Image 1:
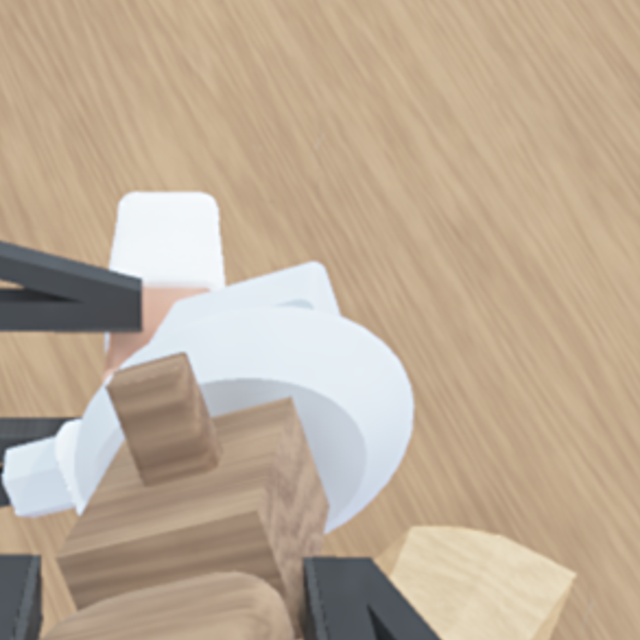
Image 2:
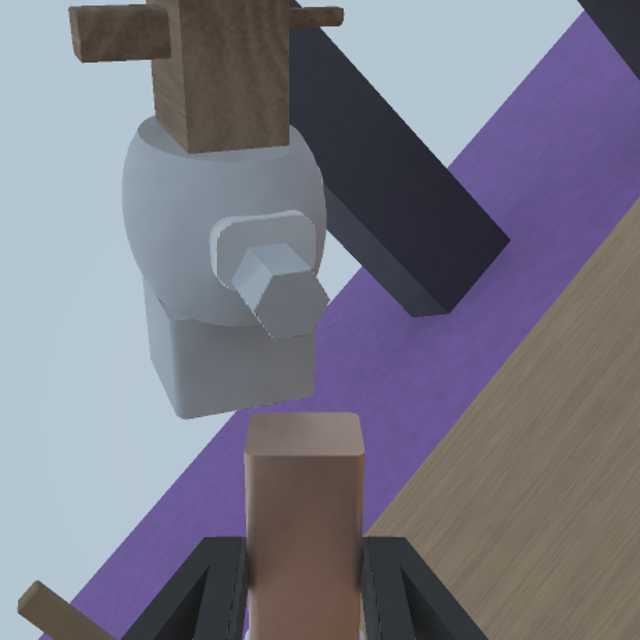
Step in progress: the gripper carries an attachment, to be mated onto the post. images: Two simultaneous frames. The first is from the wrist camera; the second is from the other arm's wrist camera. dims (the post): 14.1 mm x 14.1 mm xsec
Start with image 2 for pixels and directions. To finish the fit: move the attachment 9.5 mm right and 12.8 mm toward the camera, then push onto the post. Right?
Not yet. Tilt the attachment's tail end 11° away from the camera, pivoting on its leading end. Roll it 20° clockwise, as seen from its tail end. Then make that move, and guide it straight on.
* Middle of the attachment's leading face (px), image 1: (269, 354)
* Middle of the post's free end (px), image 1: (162, 424)
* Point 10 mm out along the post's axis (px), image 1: (160, 458)
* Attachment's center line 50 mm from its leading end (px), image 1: (190, 567)
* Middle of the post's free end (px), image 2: (304, 432)
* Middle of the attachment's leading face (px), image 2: (229, 376)
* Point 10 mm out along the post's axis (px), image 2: (304, 354)
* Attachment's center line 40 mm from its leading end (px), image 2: (215, 57)
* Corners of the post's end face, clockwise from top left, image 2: (250, 412), (358, 412), (365, 455), (243, 455)
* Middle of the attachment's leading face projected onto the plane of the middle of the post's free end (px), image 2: (230, 398)
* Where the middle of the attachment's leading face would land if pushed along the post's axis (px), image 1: (268, 345)
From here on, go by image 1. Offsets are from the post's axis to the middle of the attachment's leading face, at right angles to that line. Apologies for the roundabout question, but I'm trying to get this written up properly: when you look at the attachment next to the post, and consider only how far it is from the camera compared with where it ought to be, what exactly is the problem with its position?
It's too close to the camera
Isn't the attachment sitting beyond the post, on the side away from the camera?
No
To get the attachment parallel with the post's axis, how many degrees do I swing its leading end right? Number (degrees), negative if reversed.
-11
